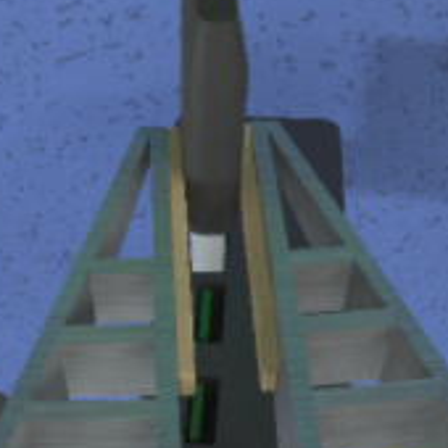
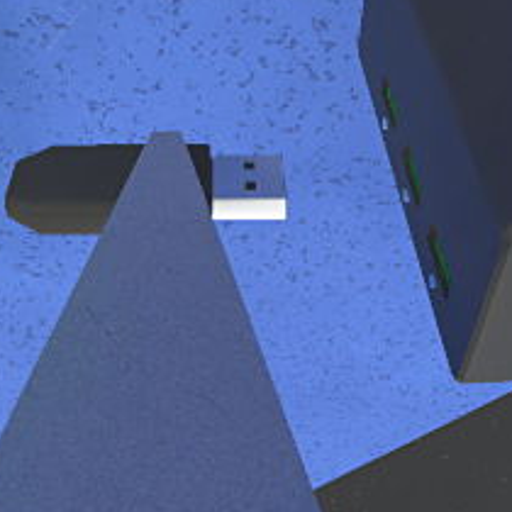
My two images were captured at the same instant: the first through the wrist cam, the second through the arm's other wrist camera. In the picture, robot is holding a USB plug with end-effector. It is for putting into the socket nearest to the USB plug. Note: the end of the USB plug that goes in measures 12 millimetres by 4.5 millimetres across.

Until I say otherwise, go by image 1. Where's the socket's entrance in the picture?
(210,312)
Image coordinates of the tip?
(205,240)
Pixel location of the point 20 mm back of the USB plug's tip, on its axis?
(209,146)
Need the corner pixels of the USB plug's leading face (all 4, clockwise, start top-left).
(188,210), (217,209), (223,272), (192,273)
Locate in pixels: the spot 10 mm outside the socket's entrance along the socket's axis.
(211,279)
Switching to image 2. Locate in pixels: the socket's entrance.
(411,173)
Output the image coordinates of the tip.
(283,186)
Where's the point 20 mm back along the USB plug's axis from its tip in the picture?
(163,187)
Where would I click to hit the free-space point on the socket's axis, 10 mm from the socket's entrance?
(351,176)
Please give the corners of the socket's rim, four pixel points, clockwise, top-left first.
(405,137), (422,189), (417,210), (401,158)
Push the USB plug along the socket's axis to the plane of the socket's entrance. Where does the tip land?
(411,180)
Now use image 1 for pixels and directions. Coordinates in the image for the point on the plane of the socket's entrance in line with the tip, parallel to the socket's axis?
(204,315)
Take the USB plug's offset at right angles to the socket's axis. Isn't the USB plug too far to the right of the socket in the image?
No
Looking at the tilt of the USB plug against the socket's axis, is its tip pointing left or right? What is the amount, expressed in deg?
1.0 degrees left
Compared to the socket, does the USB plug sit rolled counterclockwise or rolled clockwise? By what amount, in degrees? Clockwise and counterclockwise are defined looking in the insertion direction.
7.1 degrees counterclockwise
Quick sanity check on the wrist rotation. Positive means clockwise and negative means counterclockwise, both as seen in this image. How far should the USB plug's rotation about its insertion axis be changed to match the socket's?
7.1°
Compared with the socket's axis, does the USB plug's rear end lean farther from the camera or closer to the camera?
Farther
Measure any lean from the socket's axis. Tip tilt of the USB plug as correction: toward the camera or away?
As correction, the tip should be tilted 2.0° away from the camera.
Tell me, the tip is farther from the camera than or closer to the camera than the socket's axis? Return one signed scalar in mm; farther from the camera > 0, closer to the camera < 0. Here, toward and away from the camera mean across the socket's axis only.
-0.6
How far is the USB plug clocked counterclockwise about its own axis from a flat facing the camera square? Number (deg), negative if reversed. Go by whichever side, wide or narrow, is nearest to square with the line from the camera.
5.4
